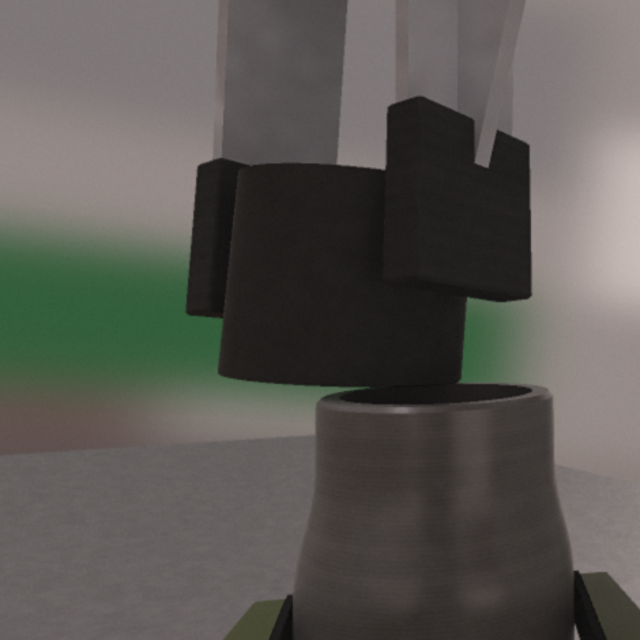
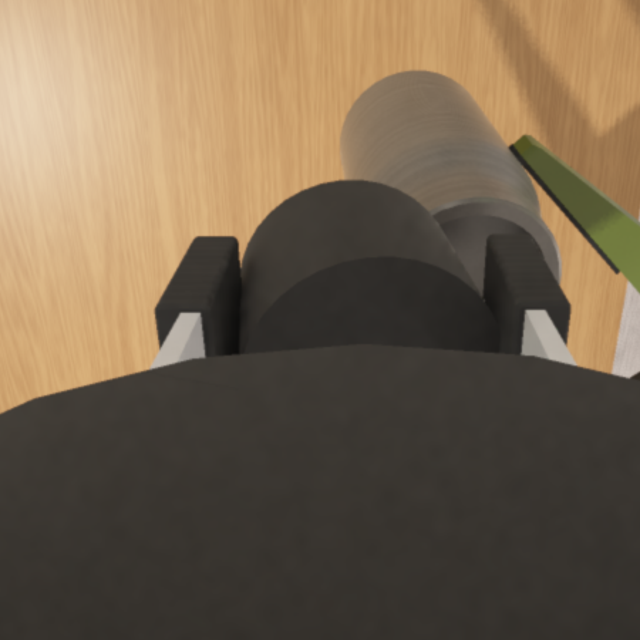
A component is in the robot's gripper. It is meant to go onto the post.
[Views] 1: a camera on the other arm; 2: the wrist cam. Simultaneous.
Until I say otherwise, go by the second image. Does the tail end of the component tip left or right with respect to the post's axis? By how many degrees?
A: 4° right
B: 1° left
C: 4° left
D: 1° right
A
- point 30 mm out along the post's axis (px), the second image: (512, 383)
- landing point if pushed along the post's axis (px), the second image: (346, 278)
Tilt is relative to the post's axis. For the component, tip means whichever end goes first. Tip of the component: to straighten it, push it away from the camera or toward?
Toward
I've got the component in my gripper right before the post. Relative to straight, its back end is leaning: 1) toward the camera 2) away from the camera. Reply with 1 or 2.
1
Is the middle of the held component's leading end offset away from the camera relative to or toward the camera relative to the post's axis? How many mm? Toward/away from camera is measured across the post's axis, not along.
toward, 8.5 mm
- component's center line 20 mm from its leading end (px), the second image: (363, 338)
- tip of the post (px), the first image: (438, 393)
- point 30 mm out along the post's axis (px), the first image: (438, 188)
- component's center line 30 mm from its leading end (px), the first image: (360, 193)
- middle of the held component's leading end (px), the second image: (347, 282)
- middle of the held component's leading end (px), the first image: (344, 376)
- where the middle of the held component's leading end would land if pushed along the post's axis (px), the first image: (344, 385)
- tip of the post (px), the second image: (471, 285)
